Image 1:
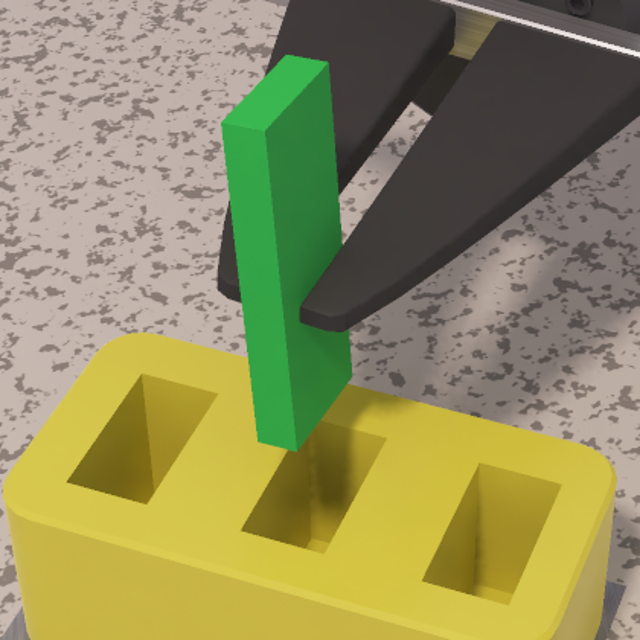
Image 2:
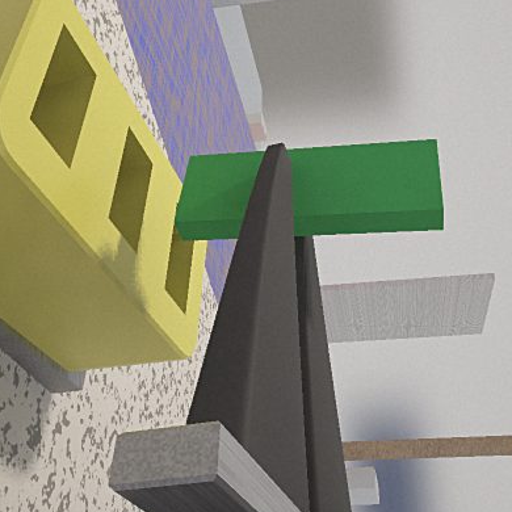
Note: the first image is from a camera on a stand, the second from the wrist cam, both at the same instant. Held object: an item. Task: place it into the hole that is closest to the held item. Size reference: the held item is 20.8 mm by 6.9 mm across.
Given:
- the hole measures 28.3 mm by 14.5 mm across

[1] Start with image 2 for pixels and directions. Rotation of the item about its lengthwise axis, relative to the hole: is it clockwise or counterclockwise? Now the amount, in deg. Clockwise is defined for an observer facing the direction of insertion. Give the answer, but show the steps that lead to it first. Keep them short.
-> Across its leading end, its midline runs from (177, 231) to (193, 165)
Matched to the hole, that would run from (178, 233) to (193, 164)
So it's rolled about 3° clockwise
=> clockwise, 3 deg

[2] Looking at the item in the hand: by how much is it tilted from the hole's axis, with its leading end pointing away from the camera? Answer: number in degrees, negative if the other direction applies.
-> -1

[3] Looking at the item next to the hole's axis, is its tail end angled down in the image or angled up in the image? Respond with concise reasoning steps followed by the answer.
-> Leading end at (186, 197)
50 mm back along its center line: (401, 185)
If it were straight, that would be at (399, 162)
The difference has a component of 22.8 px down in the image
At about 4.54 px/mm, that's 22.8 / 4.54 = 5.0 mm
Its tail end leans asin(5.0 / 50) = 6° that way, so its leading end points up in the image
=> down
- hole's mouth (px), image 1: (315, 483)
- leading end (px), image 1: (306, 408)
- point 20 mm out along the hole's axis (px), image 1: (312, 394)
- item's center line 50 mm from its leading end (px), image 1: (280, 141)
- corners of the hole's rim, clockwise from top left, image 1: (307, 417), (387, 438), (324, 554), (240, 530)
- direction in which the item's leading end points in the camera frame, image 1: [0.02, 0.78, 0.62]
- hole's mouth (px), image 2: (132, 188)
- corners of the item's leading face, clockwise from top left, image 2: (189, 155), (197, 175), (182, 241), (173, 222)
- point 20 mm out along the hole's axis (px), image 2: (211, 175)
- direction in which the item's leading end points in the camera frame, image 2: [-0.98, 0.05, 0.19]
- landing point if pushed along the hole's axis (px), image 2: (135, 205)
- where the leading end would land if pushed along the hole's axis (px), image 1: (308, 466)

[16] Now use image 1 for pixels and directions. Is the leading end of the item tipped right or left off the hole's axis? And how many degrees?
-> right, 3 deg

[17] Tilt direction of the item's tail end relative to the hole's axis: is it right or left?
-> left
